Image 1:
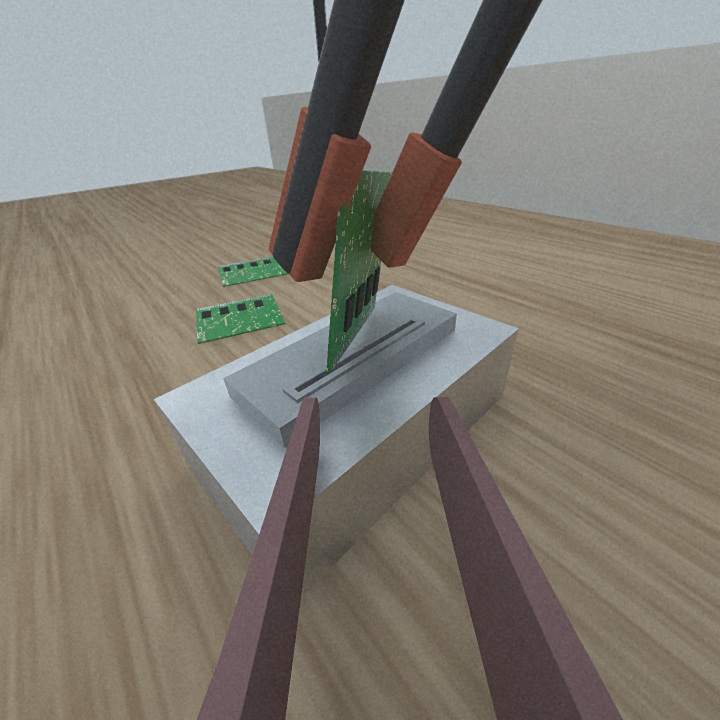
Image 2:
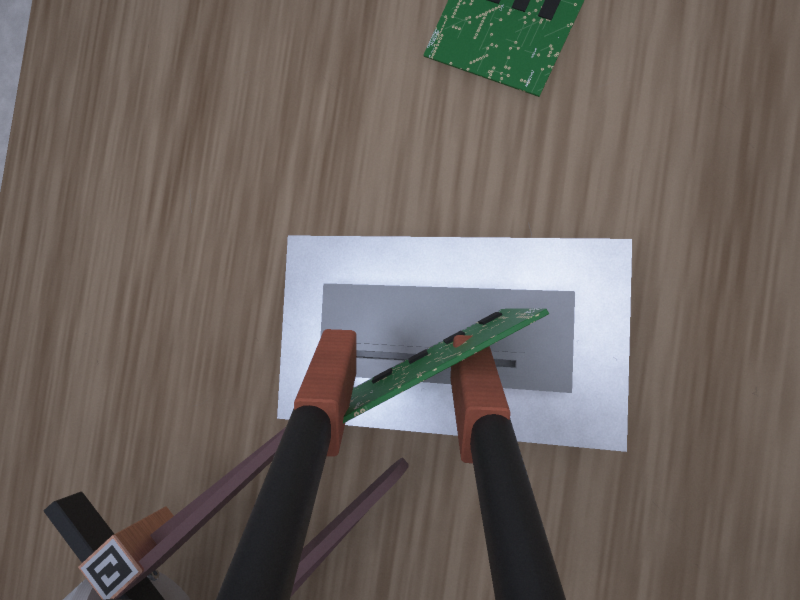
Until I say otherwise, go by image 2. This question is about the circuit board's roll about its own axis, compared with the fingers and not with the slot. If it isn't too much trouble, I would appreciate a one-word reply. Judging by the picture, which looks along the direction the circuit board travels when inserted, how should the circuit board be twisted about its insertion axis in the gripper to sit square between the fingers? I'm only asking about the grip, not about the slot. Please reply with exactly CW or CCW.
CW
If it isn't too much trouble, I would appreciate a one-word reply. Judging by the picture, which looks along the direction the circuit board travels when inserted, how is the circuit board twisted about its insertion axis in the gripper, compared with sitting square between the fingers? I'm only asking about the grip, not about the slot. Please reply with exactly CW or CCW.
CCW
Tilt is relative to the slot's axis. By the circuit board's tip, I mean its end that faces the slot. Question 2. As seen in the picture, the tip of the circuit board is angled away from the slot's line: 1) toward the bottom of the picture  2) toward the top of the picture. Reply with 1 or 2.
2
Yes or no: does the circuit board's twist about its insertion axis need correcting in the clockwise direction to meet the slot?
Yes
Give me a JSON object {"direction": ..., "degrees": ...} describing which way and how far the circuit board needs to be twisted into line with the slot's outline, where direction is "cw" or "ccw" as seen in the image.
{"direction": "cw", "degrees": 31}
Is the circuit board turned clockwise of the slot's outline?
No.
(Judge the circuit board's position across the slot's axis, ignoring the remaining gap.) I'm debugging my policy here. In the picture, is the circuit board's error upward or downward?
Upward
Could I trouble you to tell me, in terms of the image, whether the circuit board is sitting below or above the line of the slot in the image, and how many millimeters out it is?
Above, 3.6 mm
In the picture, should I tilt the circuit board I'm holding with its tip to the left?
No
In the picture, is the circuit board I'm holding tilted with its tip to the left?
Yes
